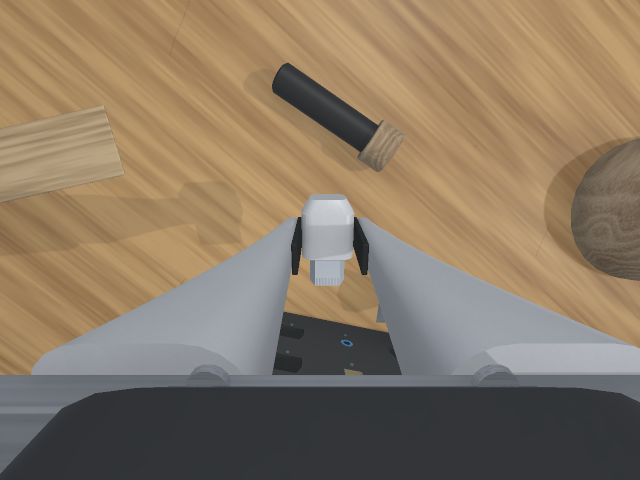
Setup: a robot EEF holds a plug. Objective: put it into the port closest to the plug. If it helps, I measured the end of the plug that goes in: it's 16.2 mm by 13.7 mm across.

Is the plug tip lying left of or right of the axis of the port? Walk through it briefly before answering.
Tip at (326,278), port at (285,362)
Gap along the axis ≈ 47.0 mm
Pushed straight in, it lands at (306,367)
Its miss has a component of 21.3 px right
Scale that way ≈ 1.99 px/mm
Offset = 21.3 / 1.99 = 10.7 mm
=> Right
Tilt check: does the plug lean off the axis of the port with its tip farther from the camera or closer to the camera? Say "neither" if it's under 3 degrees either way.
Farther
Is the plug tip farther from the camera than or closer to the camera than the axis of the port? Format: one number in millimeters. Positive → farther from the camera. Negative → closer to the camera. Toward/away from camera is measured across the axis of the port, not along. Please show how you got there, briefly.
Tip at (326,278), port at (285,362)
Gap along the axis ≈ 47.0 mm
Pushed straight in, it lands at (306,367)
Its miss has a component of 0.2 px closer to the camera
Scale that way ≈ 1.15 px/mm
Offset = 0.2 / 1.15 = 0.2 mm
=> -0.2
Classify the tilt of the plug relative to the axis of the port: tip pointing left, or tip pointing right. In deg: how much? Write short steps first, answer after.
Tip at (326,278)
30 mm back along its center line: (327,218)
If it were straight, that would be at (340,218)
The difference has a component of 13.2 px left
At about 2.18 px/mm, that's 13.2 / 2.18 = 6.1 mm
Its rear end leans asin(6.1 / 30) = 12° that way, so its tip points right
=> 12 degrees right
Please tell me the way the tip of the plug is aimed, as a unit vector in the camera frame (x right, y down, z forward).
[0.00, 0.95, 0.32]
